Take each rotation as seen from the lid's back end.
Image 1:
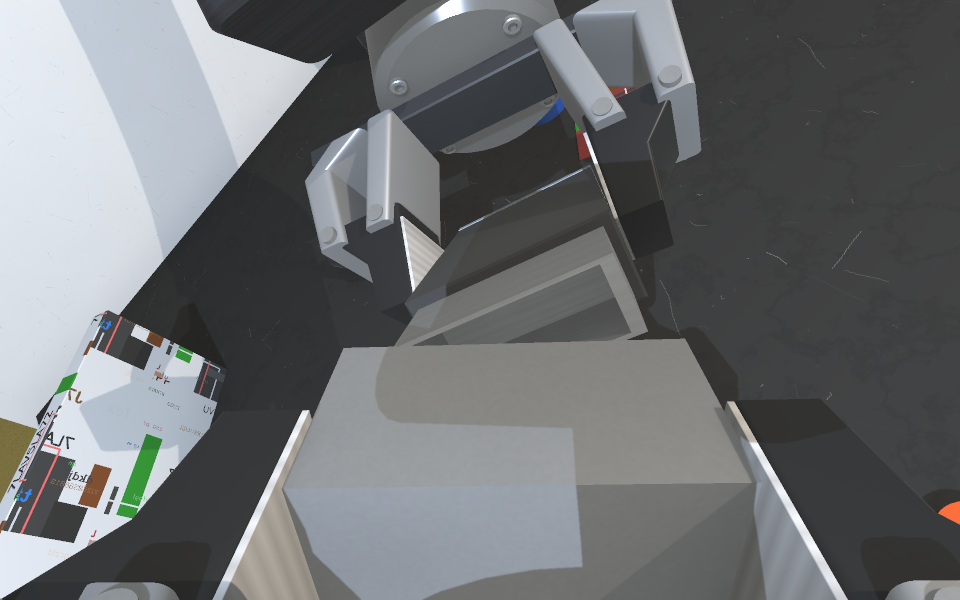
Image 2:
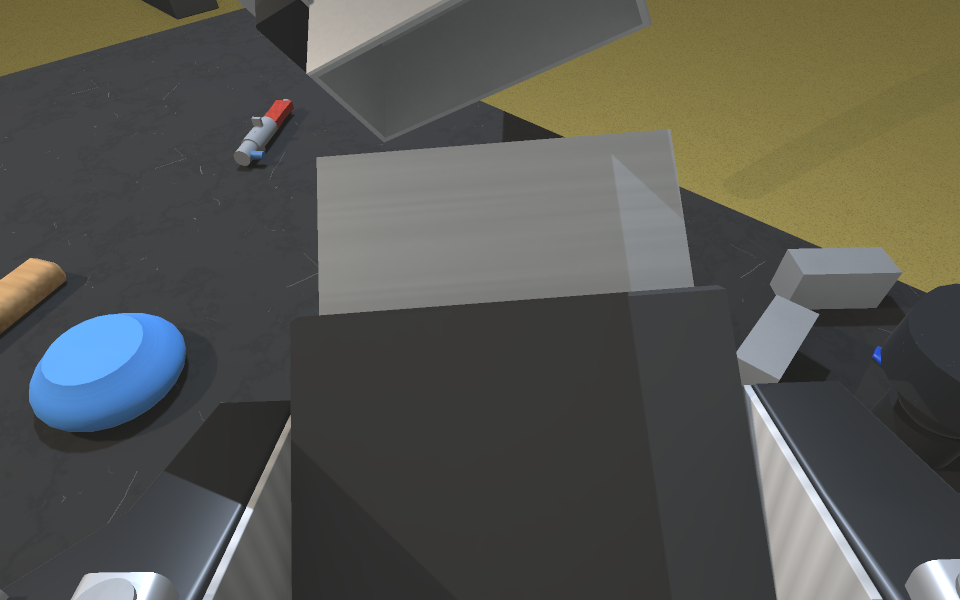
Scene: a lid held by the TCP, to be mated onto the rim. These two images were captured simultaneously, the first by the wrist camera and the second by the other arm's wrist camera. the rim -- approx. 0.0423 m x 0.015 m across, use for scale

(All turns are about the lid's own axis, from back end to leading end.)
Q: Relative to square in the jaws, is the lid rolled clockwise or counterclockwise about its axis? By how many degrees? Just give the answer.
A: 0.0°
